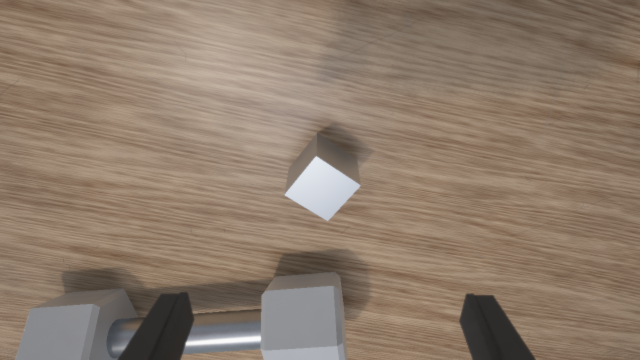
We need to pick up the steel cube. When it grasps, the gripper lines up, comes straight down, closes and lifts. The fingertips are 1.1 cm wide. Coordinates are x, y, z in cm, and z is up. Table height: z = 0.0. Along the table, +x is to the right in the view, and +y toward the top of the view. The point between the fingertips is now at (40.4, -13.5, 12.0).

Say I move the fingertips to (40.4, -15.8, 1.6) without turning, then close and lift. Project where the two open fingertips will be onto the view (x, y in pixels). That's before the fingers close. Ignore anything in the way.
(256, 179) and (396, 179)

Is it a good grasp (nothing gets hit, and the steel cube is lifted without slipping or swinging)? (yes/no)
yes
